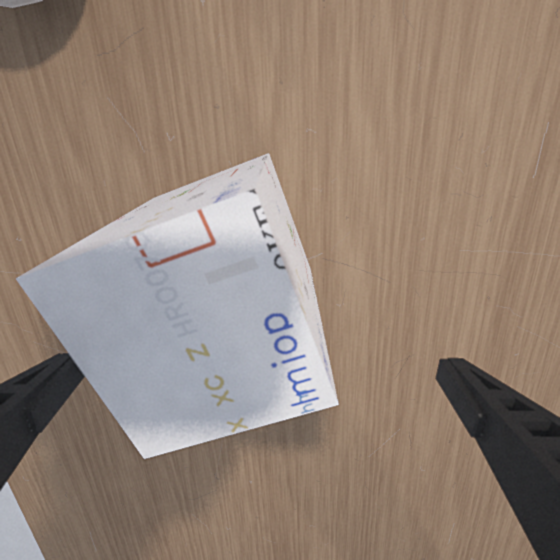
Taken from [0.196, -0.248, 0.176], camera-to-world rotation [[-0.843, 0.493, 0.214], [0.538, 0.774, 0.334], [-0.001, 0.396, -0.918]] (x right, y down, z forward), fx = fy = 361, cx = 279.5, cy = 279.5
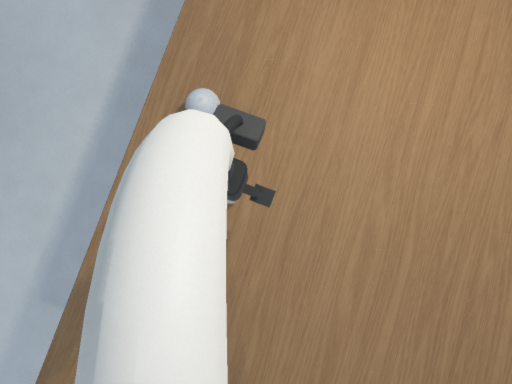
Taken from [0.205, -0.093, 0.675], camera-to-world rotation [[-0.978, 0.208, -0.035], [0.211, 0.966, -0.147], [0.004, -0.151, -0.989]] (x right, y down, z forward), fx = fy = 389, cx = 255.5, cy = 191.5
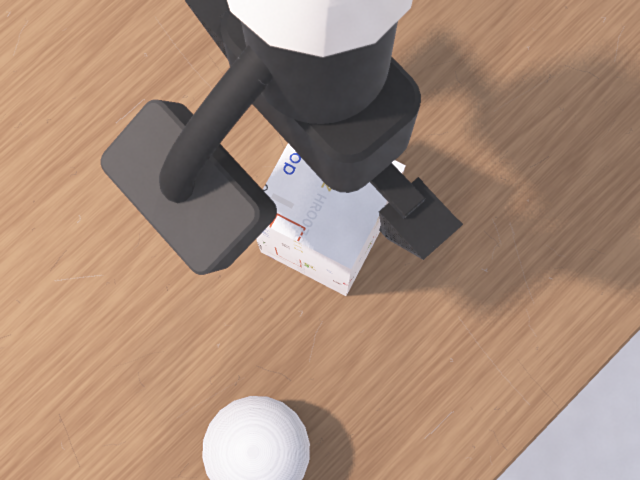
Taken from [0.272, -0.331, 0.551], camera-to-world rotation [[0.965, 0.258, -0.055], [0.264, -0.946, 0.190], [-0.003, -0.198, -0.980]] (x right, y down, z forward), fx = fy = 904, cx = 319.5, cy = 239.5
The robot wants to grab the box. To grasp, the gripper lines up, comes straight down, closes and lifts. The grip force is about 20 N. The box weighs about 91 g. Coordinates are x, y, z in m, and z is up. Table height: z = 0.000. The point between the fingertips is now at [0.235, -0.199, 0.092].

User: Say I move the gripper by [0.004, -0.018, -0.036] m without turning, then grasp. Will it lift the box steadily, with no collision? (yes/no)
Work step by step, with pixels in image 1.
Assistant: Open fingertips: [90, 272] and [366, 276]
Their height above the table: 0.056 m
Way in: clear.
The fingers overlap it by 0.043 m from their tips.
Width at the pads: 0.065 m
Once gripped, the pads press on it about 20° from head-on.
Weight: about 91 g
Center of mass: [220, 272], 0.002 m horizontally from the middle of where it's gripped
The pads can hold that.
Answer: yes

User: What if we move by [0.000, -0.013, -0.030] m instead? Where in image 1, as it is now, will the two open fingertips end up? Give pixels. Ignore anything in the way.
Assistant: [101, 284] and [388, 288]

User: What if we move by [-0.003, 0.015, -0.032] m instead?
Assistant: [162, 337] and [426, 340]

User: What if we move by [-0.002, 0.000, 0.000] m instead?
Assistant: [90, 360] and [443, 364]
